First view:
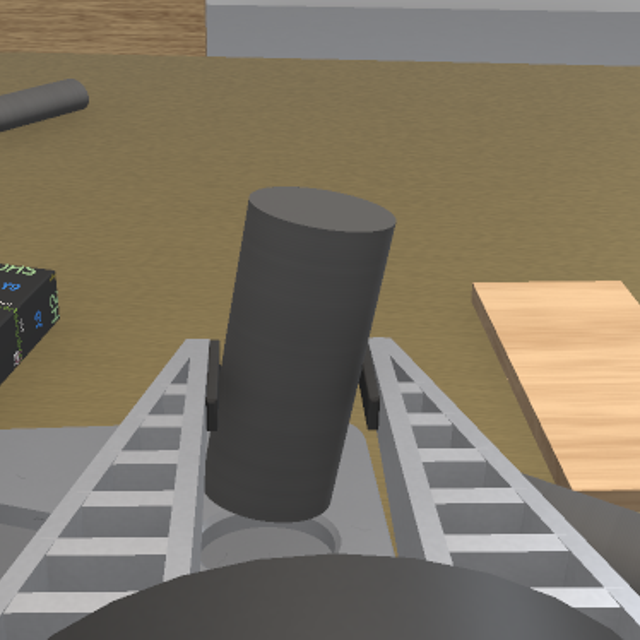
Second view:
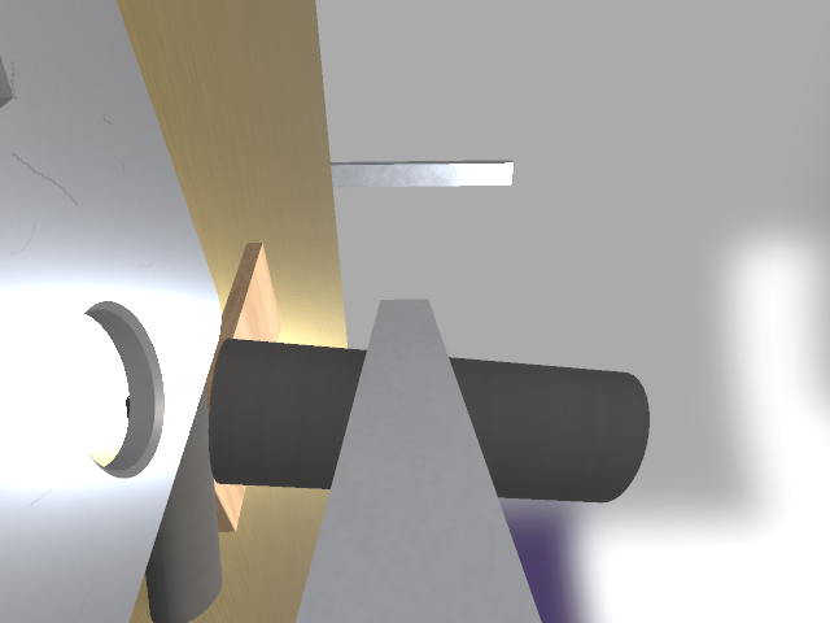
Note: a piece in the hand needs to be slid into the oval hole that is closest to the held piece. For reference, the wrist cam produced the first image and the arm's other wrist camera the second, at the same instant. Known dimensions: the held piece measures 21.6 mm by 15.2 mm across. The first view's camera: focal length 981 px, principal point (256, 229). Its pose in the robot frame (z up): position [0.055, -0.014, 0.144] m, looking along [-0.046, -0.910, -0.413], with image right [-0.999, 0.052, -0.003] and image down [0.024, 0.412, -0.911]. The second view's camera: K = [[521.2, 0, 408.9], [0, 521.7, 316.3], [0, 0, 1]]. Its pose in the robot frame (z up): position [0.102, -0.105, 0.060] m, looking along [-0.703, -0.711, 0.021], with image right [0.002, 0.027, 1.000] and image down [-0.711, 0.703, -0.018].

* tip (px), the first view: (266, 490)
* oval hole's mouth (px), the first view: (266, 540)
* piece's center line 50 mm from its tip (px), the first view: (321, 215)
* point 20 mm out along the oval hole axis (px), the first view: (266, 446)
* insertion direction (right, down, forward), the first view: [0.00, 0.91, 0.41]
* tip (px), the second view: (225, 412)
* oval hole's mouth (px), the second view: (124, 391)
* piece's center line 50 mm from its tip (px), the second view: (600, 437)
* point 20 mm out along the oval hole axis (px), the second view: (278, 388)
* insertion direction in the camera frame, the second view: [-1.00, 0.02, -0.02]
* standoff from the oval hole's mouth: 13.9 mm
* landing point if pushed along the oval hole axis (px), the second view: (112, 415)
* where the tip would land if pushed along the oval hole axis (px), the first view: (266, 555)

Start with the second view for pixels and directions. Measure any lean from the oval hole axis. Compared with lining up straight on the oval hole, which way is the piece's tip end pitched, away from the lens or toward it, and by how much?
Toward the lens, 7°

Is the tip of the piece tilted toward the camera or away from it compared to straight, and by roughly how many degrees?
Toward the camera, 7°

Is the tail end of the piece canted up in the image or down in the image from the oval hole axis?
down

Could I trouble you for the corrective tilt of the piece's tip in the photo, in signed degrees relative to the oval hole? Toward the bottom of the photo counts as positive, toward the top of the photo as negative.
+5°

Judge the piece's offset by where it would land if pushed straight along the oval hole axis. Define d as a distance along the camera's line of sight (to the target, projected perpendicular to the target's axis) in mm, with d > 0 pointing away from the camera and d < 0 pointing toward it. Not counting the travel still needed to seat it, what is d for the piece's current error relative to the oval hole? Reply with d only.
-2.3

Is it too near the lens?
Yes

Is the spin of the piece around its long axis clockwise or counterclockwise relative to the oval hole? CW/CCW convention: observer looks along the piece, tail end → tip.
clockwise

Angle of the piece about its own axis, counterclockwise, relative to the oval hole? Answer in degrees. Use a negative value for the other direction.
-2
